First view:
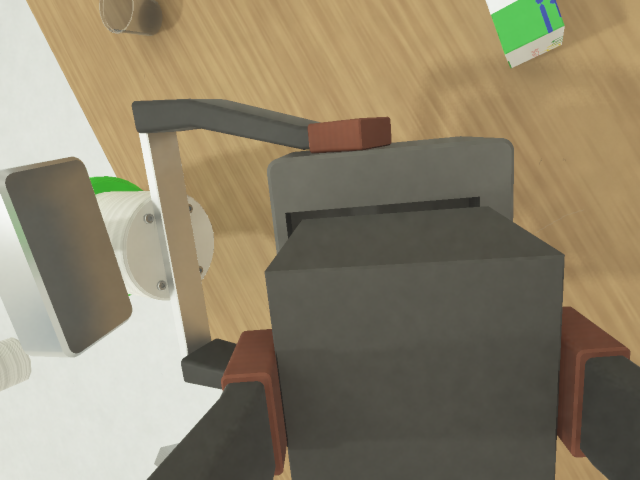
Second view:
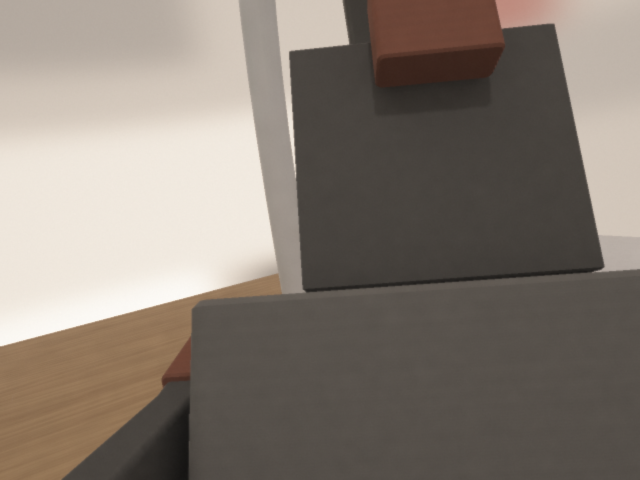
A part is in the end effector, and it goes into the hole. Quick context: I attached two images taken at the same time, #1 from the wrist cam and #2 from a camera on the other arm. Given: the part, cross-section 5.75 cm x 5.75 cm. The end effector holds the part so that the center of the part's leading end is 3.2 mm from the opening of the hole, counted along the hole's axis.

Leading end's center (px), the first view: (397, 298)
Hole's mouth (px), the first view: (386, 295)
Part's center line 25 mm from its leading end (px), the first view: (403, 332)
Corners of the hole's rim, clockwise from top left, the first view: (285, 212), (480, 196), (480, 372), (304, 382)
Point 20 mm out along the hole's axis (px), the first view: (393, 320)
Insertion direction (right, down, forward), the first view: [0.05, -0.25, 0.97]
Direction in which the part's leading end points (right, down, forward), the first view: [0.11, -0.25, 0.96]
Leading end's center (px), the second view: (425, 293)
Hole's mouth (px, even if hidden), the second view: (429, 304)
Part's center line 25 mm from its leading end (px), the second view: (414, 200)
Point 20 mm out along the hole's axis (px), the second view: (420, 227)
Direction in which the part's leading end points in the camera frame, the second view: [0.07, 0.98, -0.21]
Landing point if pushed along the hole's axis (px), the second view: (427, 305)
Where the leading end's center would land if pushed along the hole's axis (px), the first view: (396, 294)

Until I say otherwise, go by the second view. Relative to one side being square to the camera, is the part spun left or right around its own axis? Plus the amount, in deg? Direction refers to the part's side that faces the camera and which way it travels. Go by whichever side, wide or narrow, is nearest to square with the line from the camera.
10° right

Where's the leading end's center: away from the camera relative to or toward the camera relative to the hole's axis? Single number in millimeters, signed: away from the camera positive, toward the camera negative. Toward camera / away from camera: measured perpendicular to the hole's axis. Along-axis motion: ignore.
3.2

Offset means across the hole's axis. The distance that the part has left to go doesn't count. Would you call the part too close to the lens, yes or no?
No

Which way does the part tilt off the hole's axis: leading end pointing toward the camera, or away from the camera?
Away

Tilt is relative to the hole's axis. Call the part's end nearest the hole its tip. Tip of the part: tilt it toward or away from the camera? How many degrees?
Toward, 3°

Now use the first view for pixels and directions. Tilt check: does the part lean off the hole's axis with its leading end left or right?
Right

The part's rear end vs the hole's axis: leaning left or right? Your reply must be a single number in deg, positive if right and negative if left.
-3
